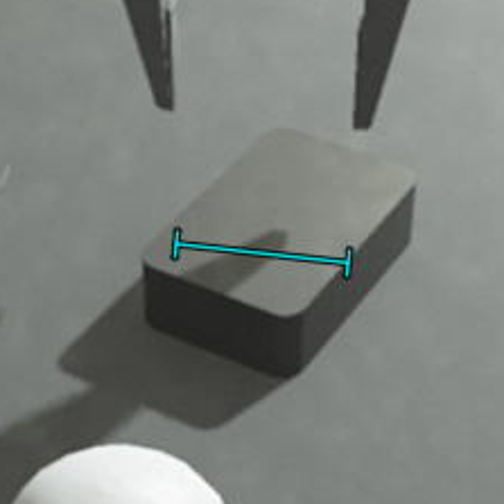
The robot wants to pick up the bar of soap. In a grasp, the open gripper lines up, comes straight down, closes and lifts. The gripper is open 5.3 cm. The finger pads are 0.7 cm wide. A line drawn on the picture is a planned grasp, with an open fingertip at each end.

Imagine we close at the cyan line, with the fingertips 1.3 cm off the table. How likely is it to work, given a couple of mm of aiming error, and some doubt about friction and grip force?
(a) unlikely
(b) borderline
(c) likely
a
